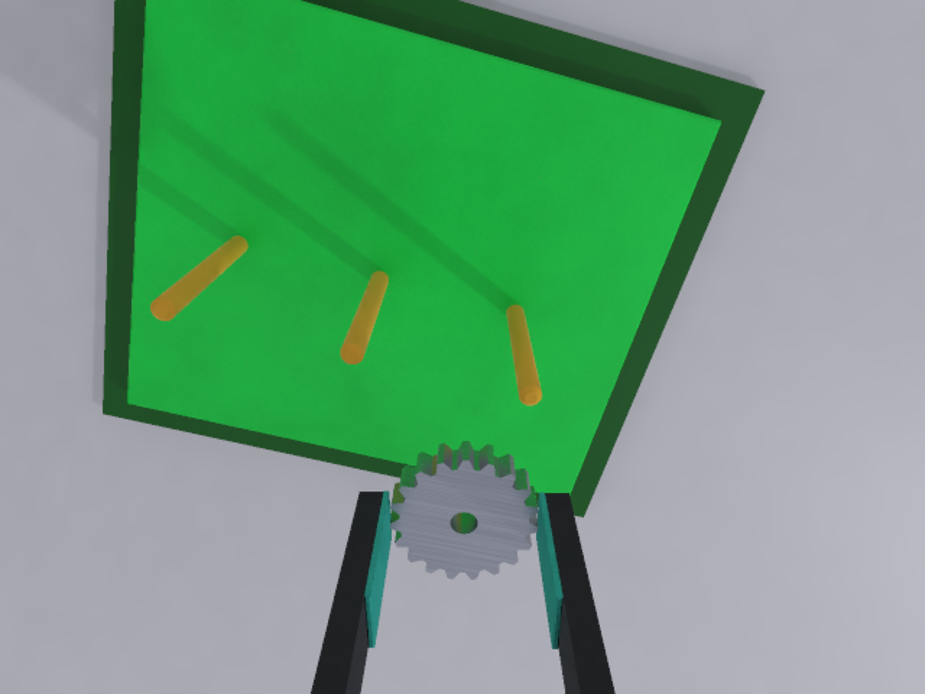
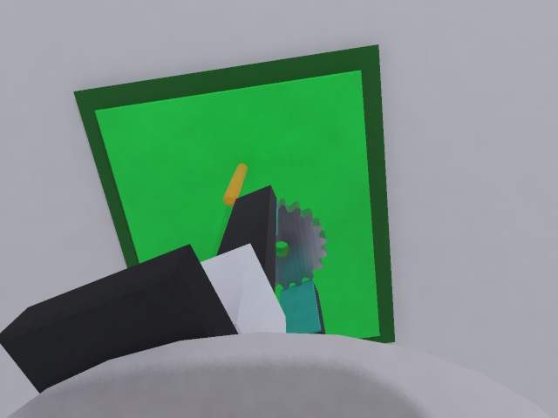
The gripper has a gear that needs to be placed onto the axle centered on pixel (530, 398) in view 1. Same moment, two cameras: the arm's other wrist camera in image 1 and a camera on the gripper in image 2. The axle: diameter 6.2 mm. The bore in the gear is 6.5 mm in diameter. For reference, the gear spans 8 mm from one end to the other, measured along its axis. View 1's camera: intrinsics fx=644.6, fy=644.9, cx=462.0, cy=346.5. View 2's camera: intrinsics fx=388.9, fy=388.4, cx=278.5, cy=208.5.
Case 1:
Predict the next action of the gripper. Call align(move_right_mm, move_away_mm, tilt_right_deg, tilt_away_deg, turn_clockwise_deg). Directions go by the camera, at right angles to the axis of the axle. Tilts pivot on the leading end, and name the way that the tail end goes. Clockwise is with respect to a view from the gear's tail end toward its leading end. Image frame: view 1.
align(19.1, -15.2, 0, 0, 0)
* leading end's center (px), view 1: (464, 501)
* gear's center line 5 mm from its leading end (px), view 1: (464, 514)
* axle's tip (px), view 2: (229, 200)
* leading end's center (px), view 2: (280, 240)
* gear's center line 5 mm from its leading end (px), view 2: (280, 245)
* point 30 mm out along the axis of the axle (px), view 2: (220, 225)
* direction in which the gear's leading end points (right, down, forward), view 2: [0.00, -0.33, 0.94]
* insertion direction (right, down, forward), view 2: [0.00, -0.33, 0.94]
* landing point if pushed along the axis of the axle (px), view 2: (280, 221)
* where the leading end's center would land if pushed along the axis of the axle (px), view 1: (464, 451)
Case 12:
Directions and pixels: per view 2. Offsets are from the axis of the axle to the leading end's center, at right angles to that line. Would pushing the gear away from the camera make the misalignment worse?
Yes
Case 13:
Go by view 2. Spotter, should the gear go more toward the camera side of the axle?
Yes
